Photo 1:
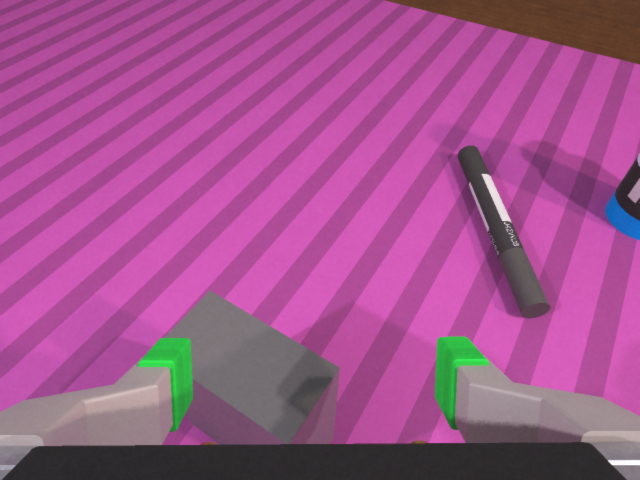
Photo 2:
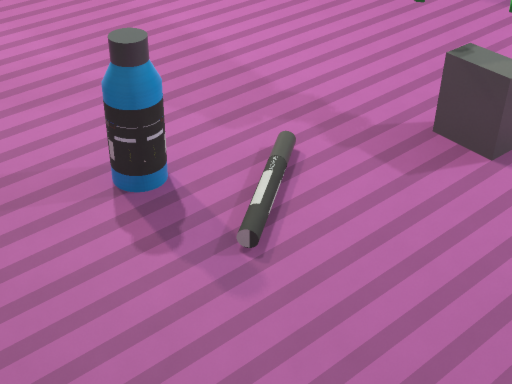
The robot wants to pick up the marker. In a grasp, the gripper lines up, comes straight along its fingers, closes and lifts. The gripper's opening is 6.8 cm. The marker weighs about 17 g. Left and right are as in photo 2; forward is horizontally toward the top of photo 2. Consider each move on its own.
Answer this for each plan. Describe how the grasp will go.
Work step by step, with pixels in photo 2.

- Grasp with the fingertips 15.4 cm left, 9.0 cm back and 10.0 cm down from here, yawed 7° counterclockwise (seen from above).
Open fingertips: (235, 158) and (320, 167)
Their height above the table: 1.3 cm
Way in: clear.
The fingers overlap it by 1.5 cm from their tips.
Width at the pads: 1.5 cm
Once gripped, the pads press on it head-on.
Weight: about 17 g
Center of mass: (269, 183)
The pads can hold that.
Answer: It's held firmly, and lifts cleanly.

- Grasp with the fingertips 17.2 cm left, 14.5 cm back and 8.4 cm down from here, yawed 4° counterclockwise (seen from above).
Open fingertips: (209, 178) and (302, 190)
Their height above the table: 2.9 cm
Way in: clear.
Between the pads: nothing. They close 0.9 cm to the side of it.
Answer: The fingers miss it, and close on air.

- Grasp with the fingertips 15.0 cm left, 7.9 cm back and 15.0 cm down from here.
Open fingertips: (241, 197) and (319, 212)
Their height above the table: -3.7 cm
Way in: a finger hits the table at (337, 141).
Answer: A finger hits the table on the way in.

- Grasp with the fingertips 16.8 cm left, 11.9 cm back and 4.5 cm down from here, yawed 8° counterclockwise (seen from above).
Open fingertips: (215, 114) and (309, 123)
Their height above the table: 6.8 cm
Way in: clear.
Between the pads: nothing. They close 5.9 cm to the side of it.
Answer: The fingers miss it, and close on air.

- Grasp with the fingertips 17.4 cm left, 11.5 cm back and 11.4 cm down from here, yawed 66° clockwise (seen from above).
Open fingertips: (246, 170) and (258, 220)
Their height above the table: 0.0 cm
Way in: a finger hits the marker at (285, 146).
Answer: A finger hits the marker on the way in.
